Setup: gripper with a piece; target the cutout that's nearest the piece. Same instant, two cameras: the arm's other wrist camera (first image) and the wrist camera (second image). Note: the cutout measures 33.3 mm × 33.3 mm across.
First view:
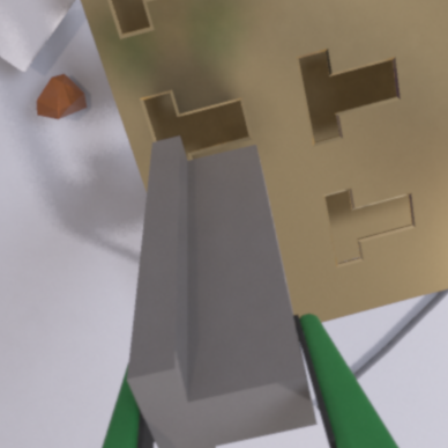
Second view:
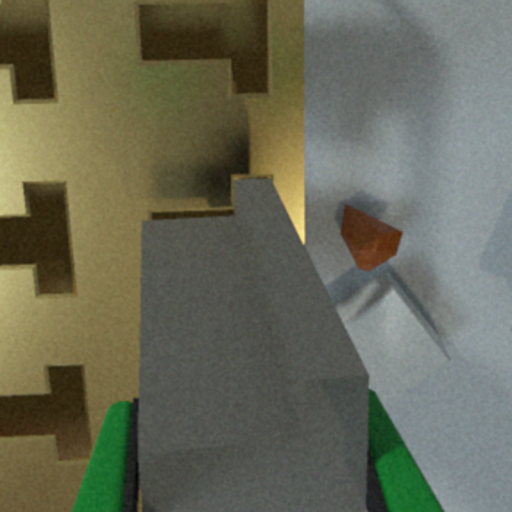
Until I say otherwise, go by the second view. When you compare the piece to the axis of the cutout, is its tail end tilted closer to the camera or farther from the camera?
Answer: Closer
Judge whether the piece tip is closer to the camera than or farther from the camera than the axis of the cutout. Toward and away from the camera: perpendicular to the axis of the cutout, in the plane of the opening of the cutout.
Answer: Closer
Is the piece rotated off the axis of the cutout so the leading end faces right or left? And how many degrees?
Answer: 4° left
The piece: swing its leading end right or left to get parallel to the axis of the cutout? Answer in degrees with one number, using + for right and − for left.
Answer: 4
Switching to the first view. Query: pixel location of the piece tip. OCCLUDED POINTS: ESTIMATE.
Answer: (213, 174)
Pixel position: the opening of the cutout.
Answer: (201, 131)
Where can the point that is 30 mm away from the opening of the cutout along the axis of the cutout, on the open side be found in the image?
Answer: (207, 164)
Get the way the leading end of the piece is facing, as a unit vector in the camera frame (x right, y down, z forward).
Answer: [-0.07, -0.51, 0.86]
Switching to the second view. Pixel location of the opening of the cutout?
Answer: (211, 235)
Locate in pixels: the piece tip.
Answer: (208, 243)
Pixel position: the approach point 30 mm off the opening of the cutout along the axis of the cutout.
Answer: (212, 279)
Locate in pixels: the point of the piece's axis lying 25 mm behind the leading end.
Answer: (215, 280)
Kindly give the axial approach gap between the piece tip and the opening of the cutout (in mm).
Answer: 23
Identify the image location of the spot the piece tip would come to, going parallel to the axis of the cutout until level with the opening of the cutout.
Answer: (208, 212)
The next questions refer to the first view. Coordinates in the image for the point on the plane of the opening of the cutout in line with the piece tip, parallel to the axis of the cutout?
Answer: (207, 147)
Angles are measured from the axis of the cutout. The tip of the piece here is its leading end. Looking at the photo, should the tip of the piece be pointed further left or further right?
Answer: It should be pointed further left.
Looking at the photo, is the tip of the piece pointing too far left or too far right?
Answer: It's pointing too far right.
